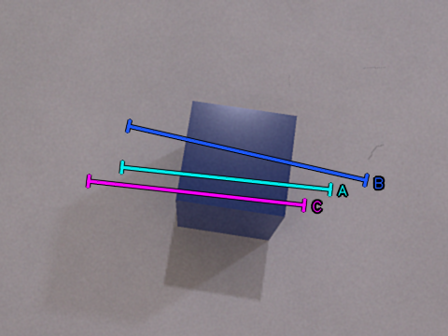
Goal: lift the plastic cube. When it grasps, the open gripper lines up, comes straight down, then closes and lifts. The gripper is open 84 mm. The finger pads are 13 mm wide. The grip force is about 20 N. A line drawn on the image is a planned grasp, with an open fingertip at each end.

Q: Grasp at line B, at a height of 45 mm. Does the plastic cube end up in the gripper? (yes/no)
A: no
